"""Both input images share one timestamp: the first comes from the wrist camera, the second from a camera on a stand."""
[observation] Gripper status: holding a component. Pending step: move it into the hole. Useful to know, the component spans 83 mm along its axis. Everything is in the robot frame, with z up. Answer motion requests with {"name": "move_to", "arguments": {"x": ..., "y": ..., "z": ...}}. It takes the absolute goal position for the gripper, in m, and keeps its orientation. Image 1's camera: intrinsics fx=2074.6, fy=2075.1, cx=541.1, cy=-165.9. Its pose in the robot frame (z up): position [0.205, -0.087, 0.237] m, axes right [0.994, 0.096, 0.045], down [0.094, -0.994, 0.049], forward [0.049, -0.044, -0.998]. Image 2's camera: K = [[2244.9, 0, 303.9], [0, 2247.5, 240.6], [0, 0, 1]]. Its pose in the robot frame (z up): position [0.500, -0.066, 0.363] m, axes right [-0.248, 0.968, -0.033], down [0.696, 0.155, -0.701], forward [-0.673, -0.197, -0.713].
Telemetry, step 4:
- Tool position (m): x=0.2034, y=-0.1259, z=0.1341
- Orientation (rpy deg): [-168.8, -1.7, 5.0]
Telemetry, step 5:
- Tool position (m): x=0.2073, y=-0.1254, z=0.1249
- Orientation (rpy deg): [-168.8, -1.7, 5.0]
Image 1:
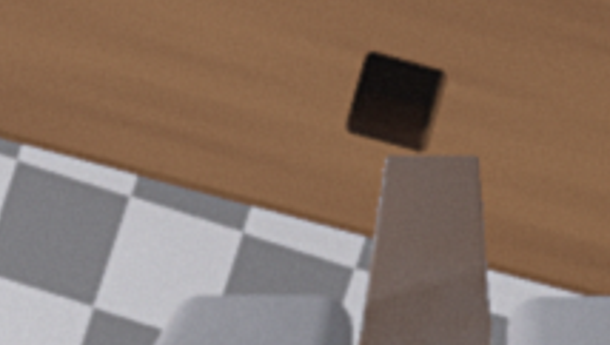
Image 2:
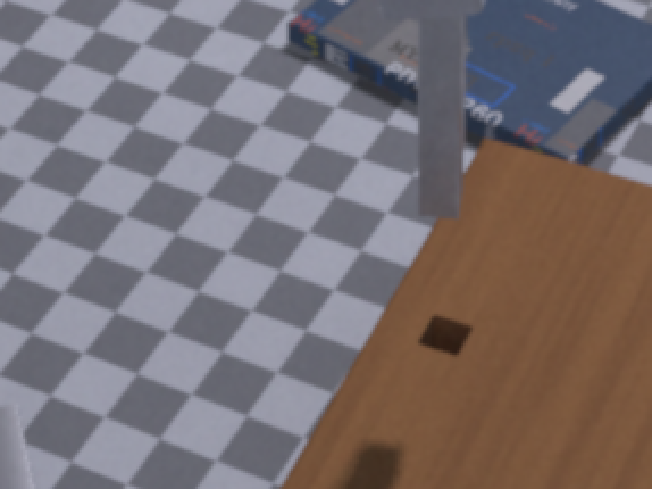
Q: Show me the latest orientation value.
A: [-168.8, -1.7, 5.0]

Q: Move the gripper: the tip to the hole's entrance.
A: {"name": "move_to", "arguments": {"x": 0.2033, "y": -0.1248, "z": 0.0840}}

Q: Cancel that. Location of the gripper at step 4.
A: x=0.2034, y=-0.1259, z=0.1341

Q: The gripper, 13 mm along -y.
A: {"name": "move_to", "arguments": {"x": 0.2073, "y": -0.1384, "z": 0.1249}}
